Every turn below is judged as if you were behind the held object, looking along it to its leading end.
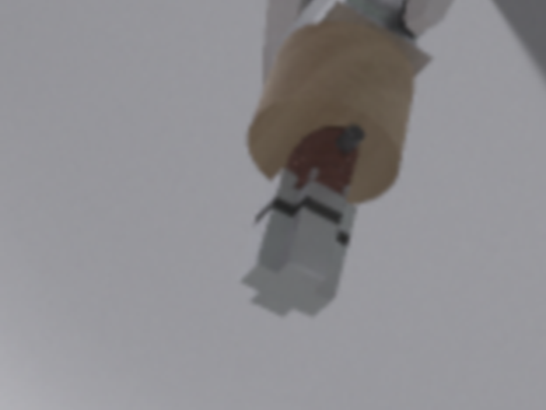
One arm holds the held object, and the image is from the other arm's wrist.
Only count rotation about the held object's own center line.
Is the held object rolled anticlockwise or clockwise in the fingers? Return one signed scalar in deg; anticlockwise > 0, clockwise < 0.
-17.6
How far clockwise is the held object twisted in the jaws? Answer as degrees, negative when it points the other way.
17.6
